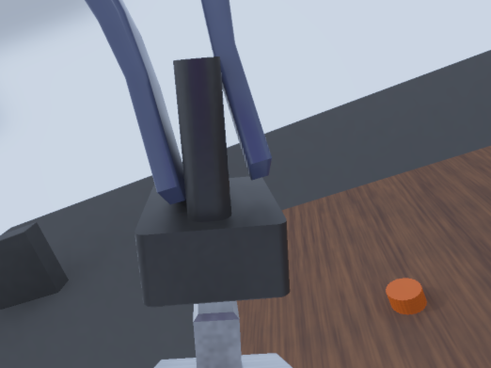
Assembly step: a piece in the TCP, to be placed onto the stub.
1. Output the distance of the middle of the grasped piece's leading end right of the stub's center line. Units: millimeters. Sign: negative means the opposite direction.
+0.2
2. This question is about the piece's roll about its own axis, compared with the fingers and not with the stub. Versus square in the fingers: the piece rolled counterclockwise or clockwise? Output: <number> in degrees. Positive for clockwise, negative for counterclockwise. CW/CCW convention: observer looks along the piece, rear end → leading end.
-1
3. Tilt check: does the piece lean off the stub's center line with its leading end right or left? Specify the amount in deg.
1° right
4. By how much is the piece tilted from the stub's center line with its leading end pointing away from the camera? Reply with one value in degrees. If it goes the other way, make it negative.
-2
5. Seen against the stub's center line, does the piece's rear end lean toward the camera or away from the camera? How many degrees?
2° away
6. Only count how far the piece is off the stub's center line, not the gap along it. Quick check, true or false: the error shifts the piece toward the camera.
True
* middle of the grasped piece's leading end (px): (213,261)
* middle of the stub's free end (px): (214,296)
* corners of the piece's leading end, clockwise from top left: (159,236), (264,228), (292,297), (141,309)
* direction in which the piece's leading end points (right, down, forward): [0.08, 0.98, 0.18]
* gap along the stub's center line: 7.6 mm
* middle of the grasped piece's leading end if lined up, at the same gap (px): (212,253)
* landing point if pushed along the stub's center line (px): (216,306)
